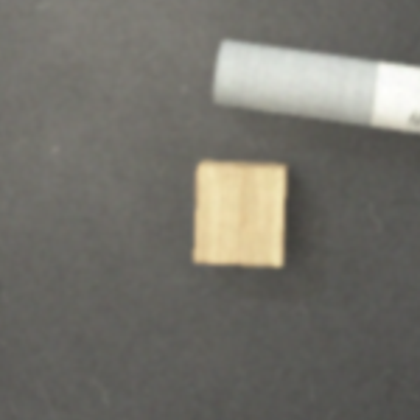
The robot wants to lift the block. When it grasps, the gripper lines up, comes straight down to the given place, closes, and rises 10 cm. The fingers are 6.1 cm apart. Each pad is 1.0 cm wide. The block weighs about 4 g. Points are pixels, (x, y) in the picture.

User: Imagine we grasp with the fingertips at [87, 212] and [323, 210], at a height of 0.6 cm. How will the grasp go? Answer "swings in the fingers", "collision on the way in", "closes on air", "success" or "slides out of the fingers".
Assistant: success
